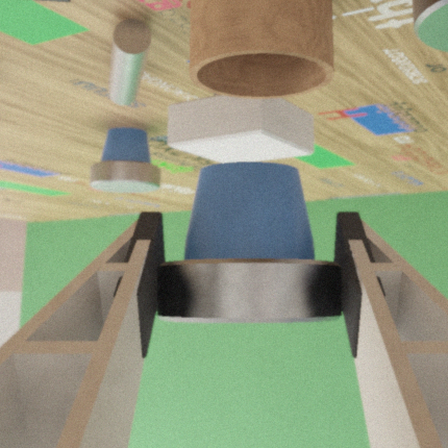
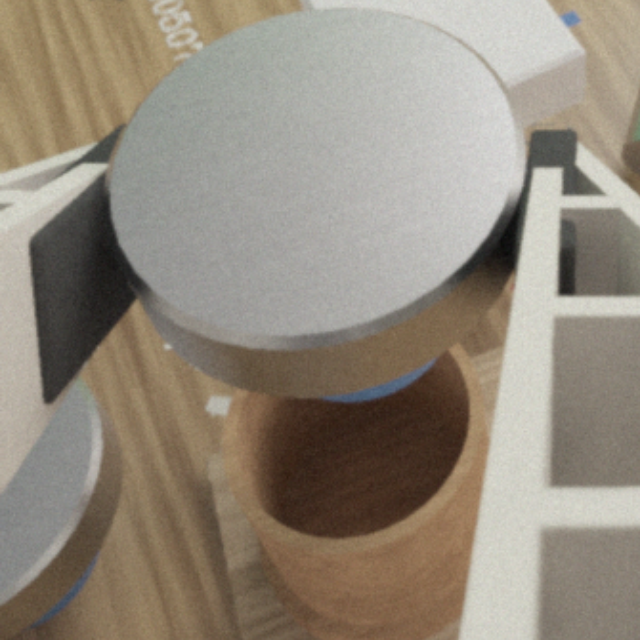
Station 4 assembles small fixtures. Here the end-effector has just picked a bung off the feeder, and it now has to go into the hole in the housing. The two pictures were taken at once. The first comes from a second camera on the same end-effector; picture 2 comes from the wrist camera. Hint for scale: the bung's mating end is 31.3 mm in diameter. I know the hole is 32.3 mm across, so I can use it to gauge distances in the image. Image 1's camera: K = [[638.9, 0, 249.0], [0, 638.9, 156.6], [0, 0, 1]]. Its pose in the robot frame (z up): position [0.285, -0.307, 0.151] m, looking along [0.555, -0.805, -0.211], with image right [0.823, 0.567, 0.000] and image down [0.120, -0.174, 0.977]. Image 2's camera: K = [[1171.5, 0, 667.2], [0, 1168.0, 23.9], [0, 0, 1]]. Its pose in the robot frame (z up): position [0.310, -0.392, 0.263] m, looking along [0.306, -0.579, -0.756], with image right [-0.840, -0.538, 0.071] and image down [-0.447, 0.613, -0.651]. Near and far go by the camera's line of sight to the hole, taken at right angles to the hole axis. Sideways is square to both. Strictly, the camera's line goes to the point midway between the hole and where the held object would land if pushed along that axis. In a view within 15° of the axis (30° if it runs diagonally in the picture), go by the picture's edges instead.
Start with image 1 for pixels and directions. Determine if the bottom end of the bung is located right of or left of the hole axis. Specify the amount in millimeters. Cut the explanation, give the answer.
Left, 3 mm
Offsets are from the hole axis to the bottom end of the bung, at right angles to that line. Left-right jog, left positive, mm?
-3 mm
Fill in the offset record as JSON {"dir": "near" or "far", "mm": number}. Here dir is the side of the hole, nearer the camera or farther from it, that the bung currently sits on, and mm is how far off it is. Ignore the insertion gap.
{"dir": "far", "mm": 5}
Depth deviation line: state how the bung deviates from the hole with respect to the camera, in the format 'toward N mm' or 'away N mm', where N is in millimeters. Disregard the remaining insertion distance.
away 5 mm
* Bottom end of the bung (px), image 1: [249, 171]
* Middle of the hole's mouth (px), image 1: [261, 77]
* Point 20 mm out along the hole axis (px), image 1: [261, 155]
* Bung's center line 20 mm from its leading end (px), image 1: [249, 252]
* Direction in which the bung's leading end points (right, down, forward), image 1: [0.00, -0.98, 0.21]
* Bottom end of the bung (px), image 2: [361, 310]
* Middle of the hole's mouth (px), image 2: [355, 420]
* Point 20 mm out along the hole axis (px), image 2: [334, 359]
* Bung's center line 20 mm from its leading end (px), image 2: [340, 230]
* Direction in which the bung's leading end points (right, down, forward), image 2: [-0.07, 0.65, 0.75]
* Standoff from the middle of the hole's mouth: 23 mm
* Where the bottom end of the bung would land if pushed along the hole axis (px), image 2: [381, 383]
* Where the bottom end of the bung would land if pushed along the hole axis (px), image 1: [249, 84]
